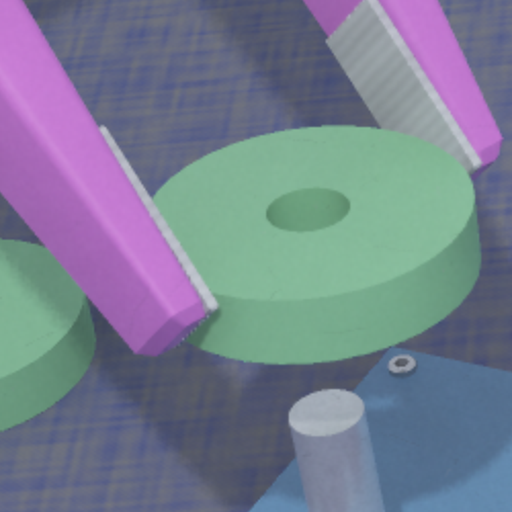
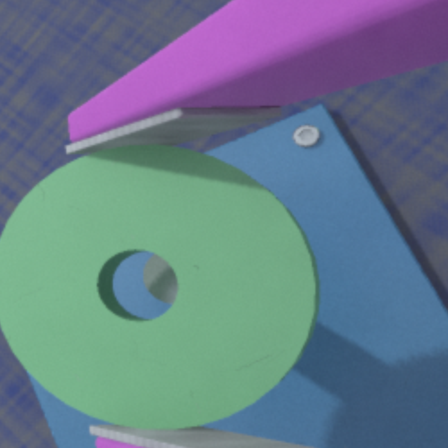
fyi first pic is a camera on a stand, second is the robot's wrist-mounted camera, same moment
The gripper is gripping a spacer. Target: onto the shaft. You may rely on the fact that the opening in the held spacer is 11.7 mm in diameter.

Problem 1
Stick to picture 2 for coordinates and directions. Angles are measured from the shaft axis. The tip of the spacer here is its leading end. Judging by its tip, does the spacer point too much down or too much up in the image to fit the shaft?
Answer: up
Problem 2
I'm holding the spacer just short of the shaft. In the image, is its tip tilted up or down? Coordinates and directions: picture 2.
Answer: Up
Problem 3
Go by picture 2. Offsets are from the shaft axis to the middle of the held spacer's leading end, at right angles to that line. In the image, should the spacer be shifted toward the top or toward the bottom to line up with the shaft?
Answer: Toward the top
